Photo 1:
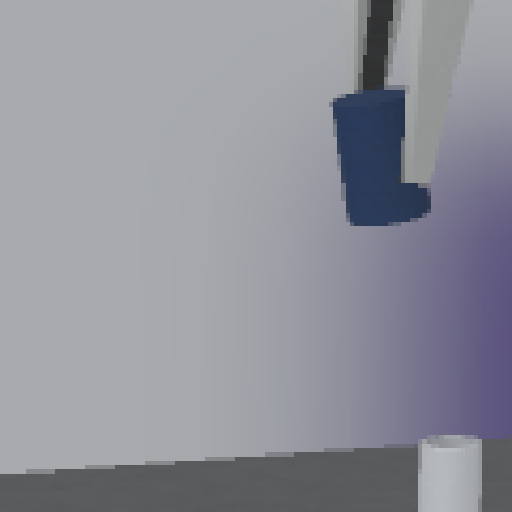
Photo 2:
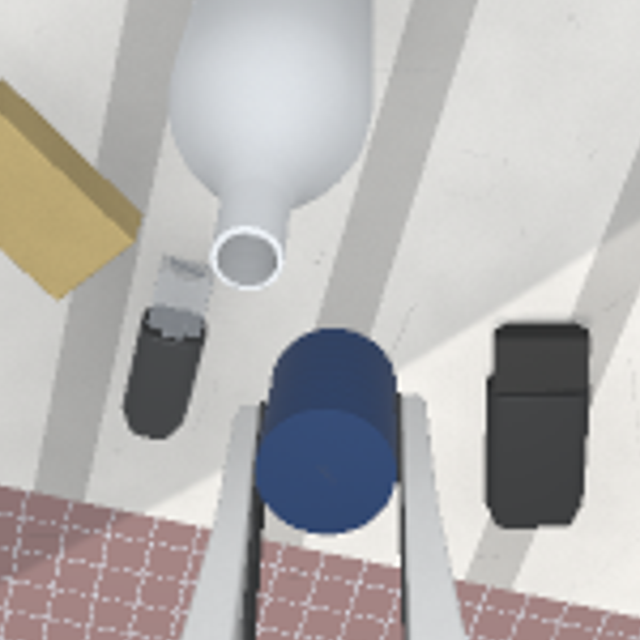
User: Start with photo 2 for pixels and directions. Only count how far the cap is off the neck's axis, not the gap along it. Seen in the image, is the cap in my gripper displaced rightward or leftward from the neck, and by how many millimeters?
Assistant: Rightward, 12.0 mm

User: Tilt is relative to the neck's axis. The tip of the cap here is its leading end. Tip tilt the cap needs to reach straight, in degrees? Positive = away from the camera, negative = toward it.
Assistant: -10.0°

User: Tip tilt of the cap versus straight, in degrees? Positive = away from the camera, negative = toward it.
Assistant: +10.0°

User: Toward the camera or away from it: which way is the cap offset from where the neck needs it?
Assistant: Toward
